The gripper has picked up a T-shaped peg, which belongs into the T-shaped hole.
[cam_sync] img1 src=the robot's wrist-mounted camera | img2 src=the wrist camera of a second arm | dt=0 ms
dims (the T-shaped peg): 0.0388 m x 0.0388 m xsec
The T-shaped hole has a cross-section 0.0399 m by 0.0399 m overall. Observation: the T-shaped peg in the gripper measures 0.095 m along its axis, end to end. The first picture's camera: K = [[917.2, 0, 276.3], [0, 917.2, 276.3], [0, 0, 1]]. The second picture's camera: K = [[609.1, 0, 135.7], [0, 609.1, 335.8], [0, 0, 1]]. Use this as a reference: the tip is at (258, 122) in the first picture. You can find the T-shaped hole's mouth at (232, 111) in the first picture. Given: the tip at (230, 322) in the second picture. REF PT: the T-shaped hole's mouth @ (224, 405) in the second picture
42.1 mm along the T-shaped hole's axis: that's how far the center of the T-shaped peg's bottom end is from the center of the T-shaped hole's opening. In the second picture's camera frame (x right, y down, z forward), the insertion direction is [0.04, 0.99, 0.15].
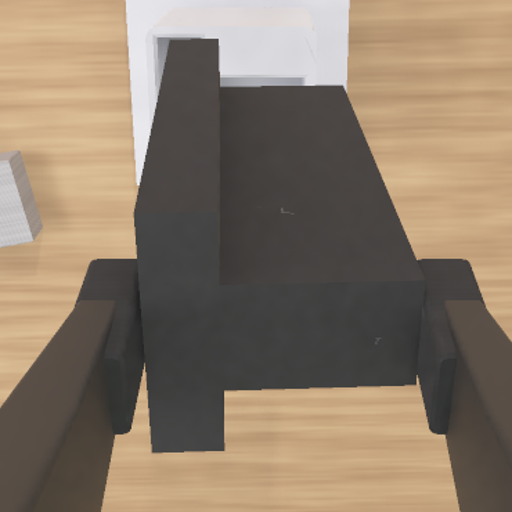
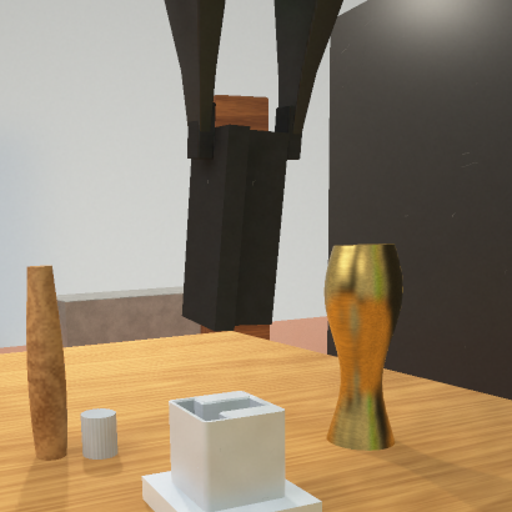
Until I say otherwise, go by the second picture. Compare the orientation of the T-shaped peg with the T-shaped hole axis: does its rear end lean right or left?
right
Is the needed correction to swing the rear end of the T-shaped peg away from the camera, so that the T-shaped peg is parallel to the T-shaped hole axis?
yes
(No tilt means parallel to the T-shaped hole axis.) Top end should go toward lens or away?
away
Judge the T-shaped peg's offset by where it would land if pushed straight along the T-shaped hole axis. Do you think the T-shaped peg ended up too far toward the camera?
No
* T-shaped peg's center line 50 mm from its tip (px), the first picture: (268, 208)
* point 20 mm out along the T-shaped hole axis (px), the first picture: (228, 128)
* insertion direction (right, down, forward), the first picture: [0.00, -0.38, 0.92]
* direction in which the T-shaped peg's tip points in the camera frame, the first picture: [-0.05, -0.46, 0.88]
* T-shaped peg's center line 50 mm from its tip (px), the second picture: (238, 225)
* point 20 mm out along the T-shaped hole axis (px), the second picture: (223, 367)
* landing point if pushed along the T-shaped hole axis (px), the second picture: (232, 400)
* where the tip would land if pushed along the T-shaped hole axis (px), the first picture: (261, 87)
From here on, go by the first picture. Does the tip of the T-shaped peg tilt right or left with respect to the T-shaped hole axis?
left
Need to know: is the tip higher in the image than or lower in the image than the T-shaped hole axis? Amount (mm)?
higher, 7 mm
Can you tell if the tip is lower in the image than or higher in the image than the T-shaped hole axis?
higher
